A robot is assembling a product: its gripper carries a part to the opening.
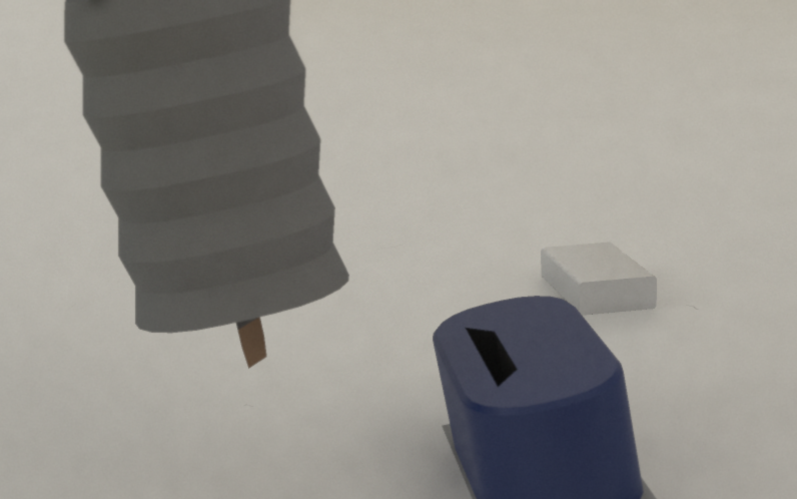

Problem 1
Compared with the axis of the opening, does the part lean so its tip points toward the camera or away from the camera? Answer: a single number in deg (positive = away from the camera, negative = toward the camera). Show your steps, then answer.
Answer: If it were straight, the part would be seen about 72° from end-on
It's seen about 74° from end-on
Its tail end leans 74 - 72 = 2° away from the camera, so its tip points toward the camera
=> -2
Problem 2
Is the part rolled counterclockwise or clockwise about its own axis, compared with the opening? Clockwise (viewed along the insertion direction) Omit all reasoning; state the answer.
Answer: counterclockwise
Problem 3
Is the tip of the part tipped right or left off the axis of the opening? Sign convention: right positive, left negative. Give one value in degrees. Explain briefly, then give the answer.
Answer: Tip at [253, 345]
30 mm back along its center line: [207, 144]
If it were straight, that would be at [204, 146]
The difference has a component of 2.3 px right
At about 7.2 px/mm, that's 2.3 / 7.2 = 0.3 mm
Its tail end leans asin(0.3 / 30) = 1° that way, so its tip points left
=> -1
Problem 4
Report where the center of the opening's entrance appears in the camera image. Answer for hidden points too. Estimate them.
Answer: [492, 352]
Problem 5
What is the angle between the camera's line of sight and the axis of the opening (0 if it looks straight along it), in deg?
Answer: 70°
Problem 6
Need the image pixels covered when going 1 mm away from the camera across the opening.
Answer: 2.4
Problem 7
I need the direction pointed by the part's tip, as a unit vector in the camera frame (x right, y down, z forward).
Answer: [0.18, 0.95, 0.27]
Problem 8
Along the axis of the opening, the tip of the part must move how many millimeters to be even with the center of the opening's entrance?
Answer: 8.6 mm
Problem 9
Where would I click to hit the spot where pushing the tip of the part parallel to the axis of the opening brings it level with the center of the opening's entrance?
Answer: [266, 399]
